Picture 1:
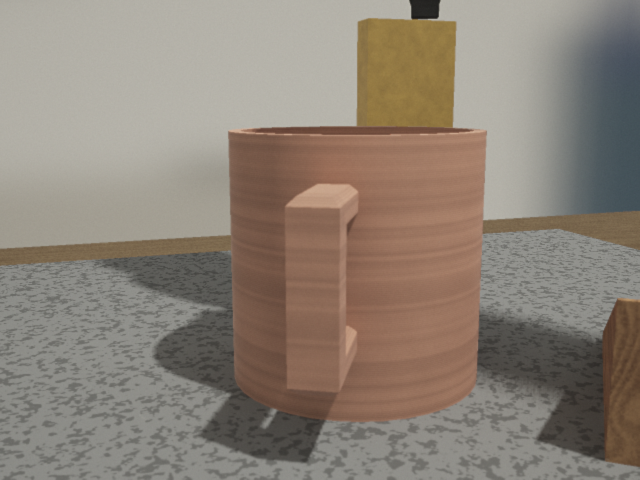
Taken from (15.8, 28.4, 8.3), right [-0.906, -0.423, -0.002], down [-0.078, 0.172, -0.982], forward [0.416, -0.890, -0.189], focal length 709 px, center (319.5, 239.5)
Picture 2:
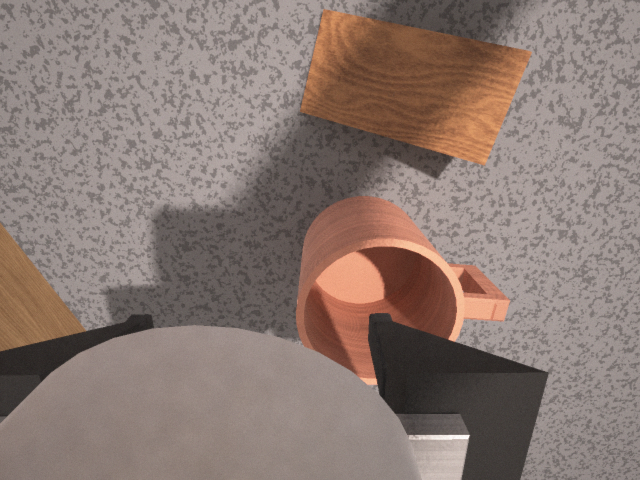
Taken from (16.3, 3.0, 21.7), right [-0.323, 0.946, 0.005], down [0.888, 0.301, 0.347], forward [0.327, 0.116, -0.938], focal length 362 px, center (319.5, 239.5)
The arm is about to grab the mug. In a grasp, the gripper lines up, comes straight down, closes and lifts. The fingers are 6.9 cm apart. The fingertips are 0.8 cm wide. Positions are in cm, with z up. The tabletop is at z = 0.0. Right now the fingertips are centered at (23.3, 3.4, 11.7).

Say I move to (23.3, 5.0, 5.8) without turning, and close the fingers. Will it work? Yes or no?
Yes

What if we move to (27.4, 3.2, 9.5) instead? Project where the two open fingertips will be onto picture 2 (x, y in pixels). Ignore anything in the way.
(154, 377) and (320, 376)

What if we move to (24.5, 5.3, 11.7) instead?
(204, 373) and (407, 372)

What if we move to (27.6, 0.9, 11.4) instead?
(68, 401) and (259, 400)

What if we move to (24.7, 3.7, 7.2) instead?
(197, 298) and (350, 297)

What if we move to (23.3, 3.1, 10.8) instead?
(158, 311) and (358, 310)

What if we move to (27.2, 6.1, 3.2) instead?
(250, 311) and (368, 310)

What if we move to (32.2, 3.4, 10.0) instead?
(136, 467) and (290, 467)

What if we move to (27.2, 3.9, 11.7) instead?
(149, 421) and (340, 420)
